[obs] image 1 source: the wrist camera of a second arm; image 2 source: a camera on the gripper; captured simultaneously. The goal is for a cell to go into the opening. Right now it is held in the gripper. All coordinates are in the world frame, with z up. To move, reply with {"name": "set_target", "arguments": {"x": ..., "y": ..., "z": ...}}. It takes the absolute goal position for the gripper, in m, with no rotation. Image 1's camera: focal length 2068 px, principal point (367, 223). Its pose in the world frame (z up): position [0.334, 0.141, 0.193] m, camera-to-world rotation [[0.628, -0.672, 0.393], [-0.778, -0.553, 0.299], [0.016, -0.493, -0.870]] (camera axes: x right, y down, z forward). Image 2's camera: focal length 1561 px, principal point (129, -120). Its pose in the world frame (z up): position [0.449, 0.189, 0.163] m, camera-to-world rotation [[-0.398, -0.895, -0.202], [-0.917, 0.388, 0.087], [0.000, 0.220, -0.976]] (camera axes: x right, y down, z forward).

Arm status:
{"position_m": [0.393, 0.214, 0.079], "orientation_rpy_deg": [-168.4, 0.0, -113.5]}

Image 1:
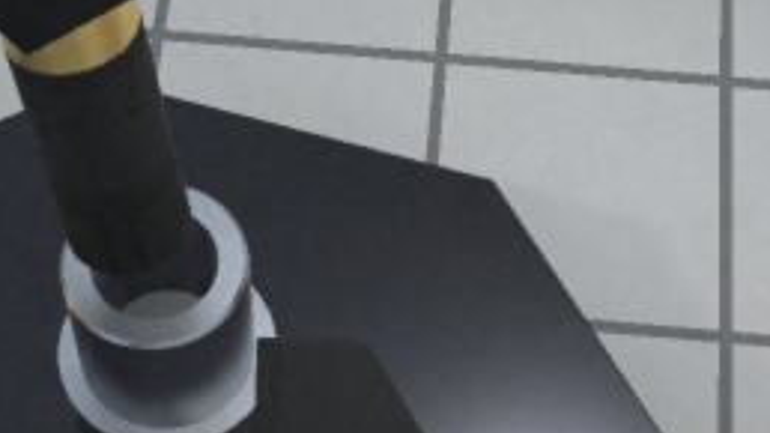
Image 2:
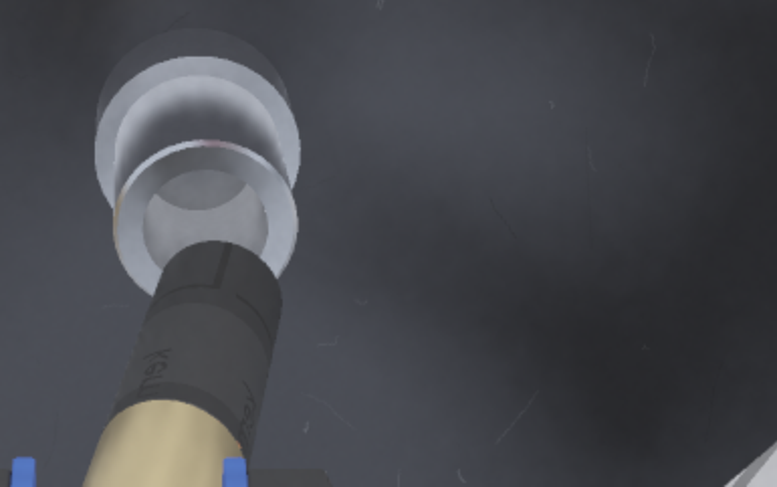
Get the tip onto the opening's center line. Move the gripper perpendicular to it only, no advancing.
{"name": "set_target", "arguments": {"x": 0.395, "y": 0.214, "z": 0.079}}
